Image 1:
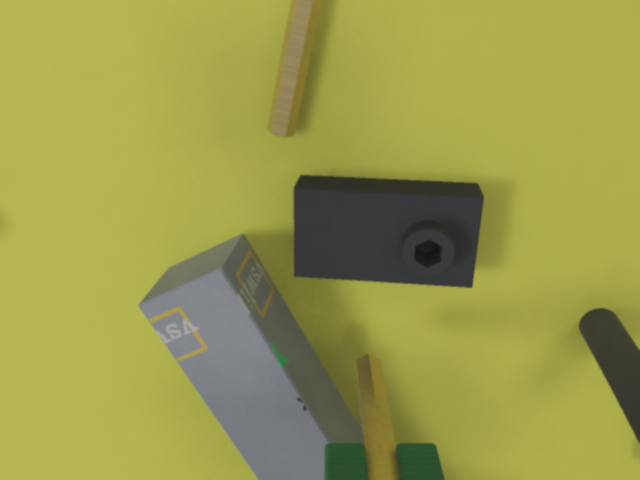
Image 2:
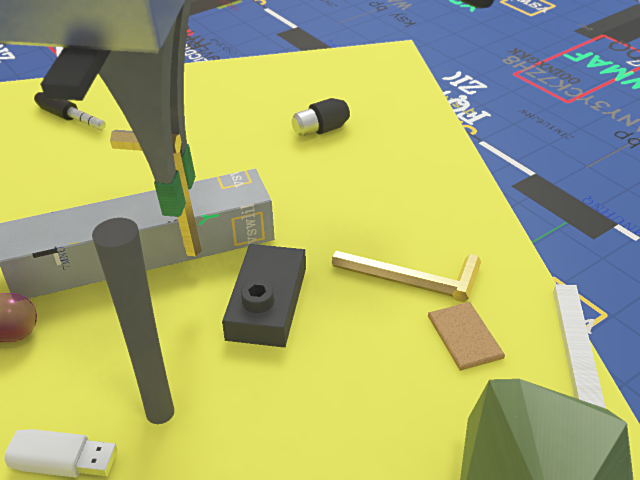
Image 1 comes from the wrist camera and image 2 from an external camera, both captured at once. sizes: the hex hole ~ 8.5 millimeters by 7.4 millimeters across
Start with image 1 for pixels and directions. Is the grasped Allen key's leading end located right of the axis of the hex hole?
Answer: No
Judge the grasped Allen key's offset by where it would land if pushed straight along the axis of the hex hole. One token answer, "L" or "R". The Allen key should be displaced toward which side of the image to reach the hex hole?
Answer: R
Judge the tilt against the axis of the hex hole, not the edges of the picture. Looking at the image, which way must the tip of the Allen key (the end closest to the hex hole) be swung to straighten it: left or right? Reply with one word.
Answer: right
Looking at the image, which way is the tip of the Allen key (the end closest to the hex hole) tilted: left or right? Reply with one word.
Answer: left
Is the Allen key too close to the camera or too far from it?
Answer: Too far
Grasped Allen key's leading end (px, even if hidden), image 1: (368, 364)
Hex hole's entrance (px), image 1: (428, 253)
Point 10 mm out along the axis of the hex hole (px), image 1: (430, 269)
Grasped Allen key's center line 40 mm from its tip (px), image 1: (381, 468)
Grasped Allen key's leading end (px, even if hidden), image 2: (193, 250)
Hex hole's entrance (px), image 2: (257, 290)
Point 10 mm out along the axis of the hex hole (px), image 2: (255, 274)
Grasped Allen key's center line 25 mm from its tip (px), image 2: (184, 213)
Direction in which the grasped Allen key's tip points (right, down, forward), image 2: [0.03, 0.67, 0.74]
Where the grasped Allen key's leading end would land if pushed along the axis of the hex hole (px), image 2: (195, 261)
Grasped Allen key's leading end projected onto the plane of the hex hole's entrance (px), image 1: (369, 351)
